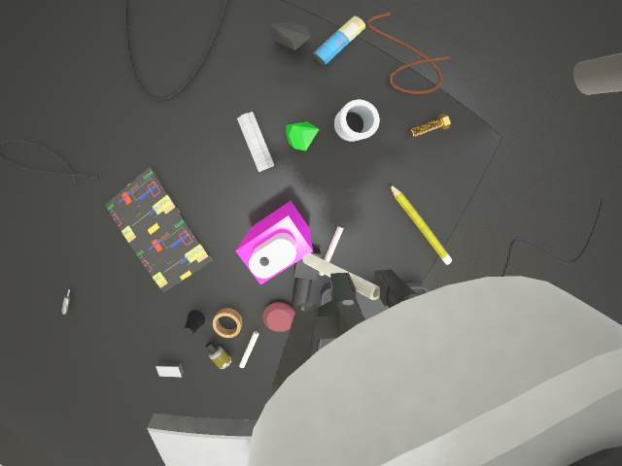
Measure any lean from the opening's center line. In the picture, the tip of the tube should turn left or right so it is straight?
right

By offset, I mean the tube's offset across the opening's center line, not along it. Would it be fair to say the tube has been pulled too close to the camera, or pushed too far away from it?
pulled

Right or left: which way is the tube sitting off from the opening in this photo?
right
